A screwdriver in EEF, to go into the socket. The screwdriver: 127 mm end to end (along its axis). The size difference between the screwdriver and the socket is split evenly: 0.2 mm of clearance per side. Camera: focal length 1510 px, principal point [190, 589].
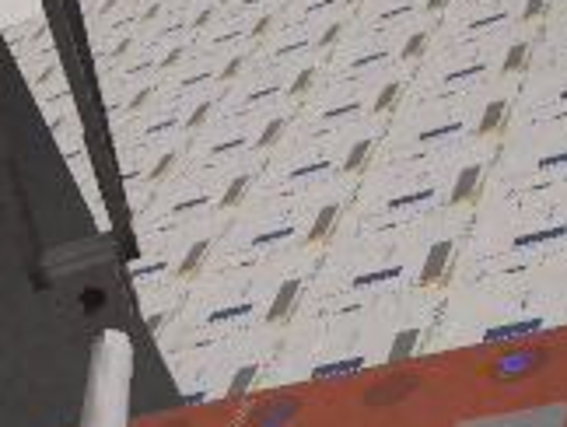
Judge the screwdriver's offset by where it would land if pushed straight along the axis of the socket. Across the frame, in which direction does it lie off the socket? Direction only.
right
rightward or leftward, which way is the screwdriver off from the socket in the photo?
rightward
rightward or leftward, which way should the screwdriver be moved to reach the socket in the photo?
leftward
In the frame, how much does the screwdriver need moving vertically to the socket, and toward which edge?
9.1 mm, toward the bottom edge
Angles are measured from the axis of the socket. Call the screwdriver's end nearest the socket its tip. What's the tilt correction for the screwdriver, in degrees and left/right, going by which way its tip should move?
3° left
